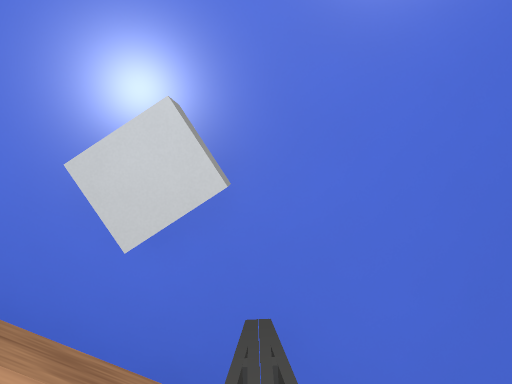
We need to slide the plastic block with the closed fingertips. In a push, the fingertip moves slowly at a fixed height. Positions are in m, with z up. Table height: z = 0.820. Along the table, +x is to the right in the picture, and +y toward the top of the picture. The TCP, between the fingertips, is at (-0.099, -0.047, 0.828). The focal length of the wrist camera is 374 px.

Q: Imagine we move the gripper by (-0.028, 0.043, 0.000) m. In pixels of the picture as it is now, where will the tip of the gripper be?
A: (174, 204)

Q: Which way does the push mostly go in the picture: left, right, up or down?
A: up

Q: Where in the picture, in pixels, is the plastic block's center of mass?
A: (153, 175)

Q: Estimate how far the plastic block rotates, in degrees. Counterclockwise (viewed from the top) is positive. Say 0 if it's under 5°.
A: 0
